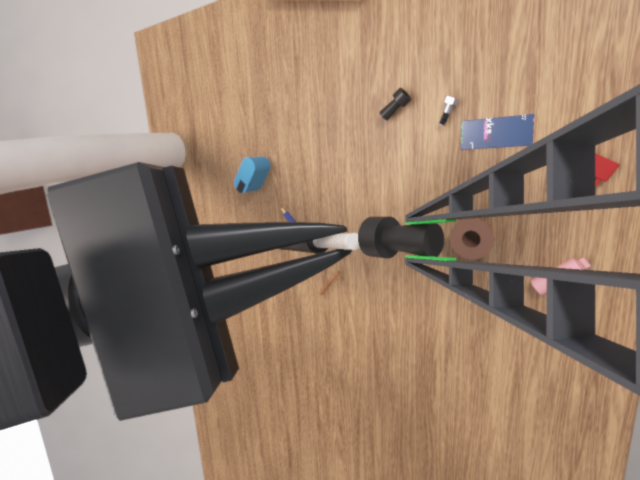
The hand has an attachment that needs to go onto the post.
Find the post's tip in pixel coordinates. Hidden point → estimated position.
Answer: [354, 241]
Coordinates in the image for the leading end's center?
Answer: [371, 236]
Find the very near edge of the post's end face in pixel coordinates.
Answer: [346, 241]
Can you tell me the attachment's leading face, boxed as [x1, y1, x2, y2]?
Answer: [357, 216, 385, 256]
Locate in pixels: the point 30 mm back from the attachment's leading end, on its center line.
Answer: [430, 240]
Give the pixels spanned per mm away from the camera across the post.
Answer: 1.9
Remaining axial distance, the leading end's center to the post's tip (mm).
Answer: 19.2 mm
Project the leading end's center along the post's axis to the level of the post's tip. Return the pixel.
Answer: [354, 236]
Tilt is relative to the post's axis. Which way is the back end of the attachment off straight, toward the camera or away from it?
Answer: Away from the camera, by 20°.
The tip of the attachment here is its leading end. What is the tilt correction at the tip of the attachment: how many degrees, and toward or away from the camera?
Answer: 20° away from the camera
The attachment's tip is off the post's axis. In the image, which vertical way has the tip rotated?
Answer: Up
